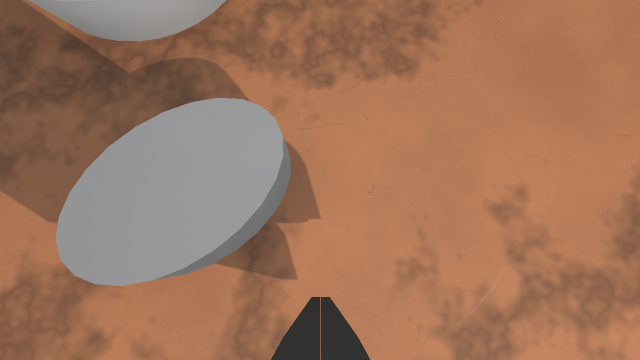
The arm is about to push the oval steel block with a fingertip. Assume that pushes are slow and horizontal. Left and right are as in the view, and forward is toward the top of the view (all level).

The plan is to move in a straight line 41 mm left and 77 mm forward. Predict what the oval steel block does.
It slides, and turns counterclockwise by about 45° (seen from above).

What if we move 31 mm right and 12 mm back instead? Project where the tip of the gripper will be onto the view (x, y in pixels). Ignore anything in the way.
(402, 344)

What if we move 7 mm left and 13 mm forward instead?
(303, 275)

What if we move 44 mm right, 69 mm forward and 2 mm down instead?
(422, 142)
